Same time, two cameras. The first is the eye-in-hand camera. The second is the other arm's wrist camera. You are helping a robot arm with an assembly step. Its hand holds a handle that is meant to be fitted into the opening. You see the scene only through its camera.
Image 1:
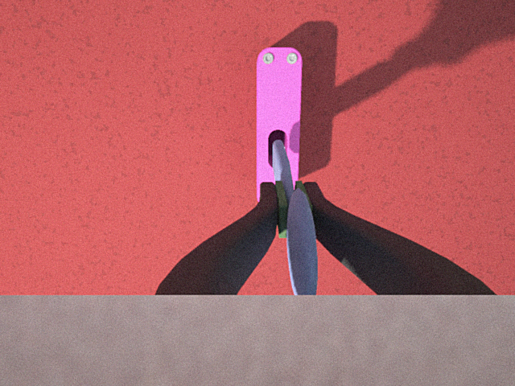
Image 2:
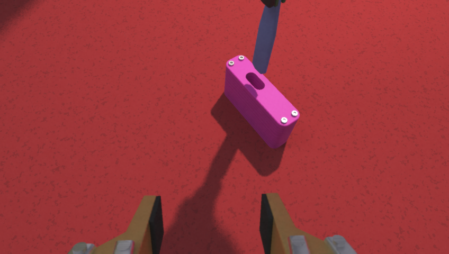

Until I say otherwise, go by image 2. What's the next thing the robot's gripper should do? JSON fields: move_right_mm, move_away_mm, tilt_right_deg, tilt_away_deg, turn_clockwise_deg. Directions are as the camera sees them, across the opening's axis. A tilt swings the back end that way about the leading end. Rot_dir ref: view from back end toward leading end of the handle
{"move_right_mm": -0.9, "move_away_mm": -0.4, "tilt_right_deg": 0, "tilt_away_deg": 0, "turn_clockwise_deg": 0}
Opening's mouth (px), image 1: [277, 149]
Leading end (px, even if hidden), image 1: [277, 154]
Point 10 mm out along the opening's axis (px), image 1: [278, 153]
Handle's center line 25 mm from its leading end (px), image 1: [280, 166]
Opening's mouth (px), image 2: [255, 80]
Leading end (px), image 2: [258, 70]
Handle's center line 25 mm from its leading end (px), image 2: [263, 49]
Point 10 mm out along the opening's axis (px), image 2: [256, 73]
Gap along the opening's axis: 15 mm
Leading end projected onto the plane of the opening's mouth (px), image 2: [256, 80]
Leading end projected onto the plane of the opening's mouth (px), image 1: [276, 148]

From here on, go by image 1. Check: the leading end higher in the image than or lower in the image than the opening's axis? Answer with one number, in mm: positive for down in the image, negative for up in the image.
0

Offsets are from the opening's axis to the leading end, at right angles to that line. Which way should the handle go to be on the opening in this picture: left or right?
right

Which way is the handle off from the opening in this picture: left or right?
left
